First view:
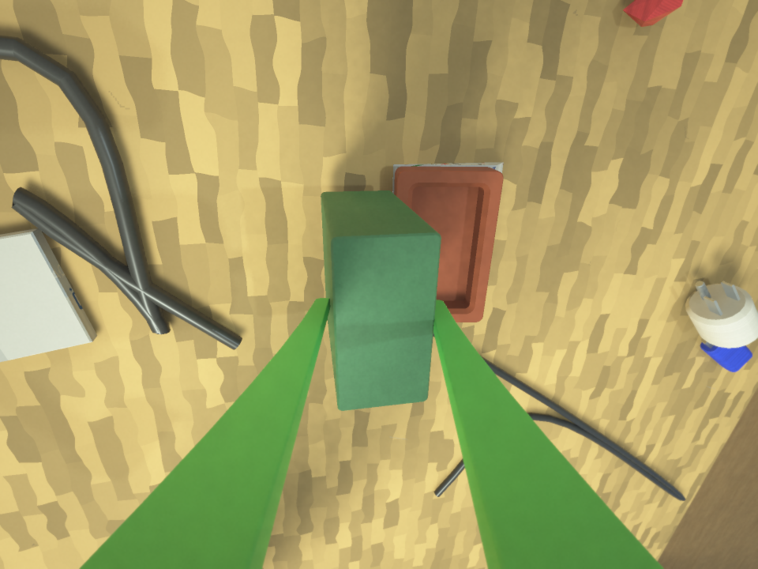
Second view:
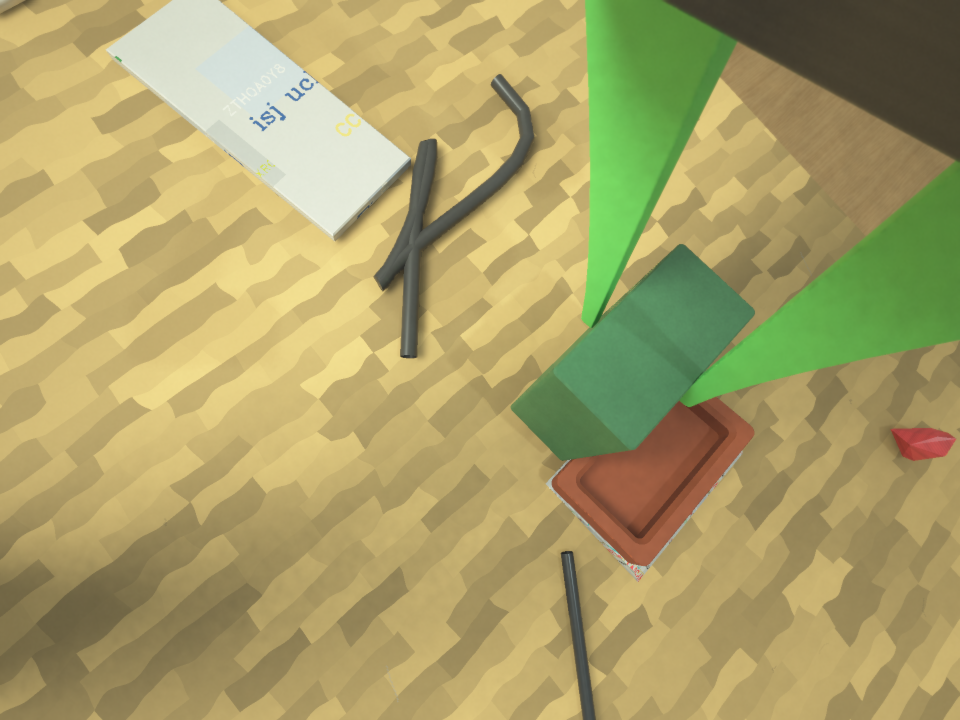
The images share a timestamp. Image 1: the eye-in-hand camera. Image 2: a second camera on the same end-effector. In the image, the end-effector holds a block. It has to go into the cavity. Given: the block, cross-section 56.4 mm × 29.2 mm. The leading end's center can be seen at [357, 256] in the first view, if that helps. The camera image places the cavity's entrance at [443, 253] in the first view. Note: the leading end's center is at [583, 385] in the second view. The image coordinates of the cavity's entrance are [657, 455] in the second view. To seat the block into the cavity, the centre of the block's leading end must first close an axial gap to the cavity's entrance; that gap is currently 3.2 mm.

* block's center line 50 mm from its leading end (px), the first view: [377, 309]
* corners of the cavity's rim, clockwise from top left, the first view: [413, 187], [486, 187], [470, 310], [406, 310]
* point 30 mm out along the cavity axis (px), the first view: [459, 280]
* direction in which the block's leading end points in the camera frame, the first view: [-0.17, -0.41, 0.90]
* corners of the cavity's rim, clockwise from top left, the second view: [671, 378], [733, 431], [641, 541], [578, 480]
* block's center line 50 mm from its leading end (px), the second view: [638, 352]
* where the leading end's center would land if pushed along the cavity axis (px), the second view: [581, 387]
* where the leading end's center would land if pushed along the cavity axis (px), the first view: [357, 254]

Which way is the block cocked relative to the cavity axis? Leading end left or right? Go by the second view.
left

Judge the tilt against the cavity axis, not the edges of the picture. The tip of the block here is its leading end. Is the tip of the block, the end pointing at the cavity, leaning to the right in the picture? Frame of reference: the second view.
No

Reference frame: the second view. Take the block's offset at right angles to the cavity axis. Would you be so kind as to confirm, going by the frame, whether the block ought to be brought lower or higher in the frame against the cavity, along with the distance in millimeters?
Lower, 27.1 mm

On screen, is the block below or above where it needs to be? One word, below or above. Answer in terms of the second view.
above

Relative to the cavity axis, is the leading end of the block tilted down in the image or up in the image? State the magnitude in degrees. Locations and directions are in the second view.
up, 6°

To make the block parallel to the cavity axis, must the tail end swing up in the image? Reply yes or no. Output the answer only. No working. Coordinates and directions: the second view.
yes

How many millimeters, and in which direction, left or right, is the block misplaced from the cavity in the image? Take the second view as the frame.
27.3 mm, left
